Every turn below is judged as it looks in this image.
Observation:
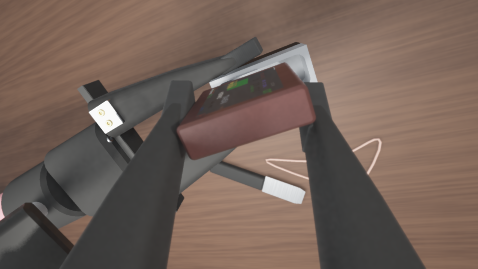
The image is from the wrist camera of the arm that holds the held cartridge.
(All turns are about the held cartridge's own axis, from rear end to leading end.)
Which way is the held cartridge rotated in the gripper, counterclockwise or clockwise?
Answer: counterclockwise
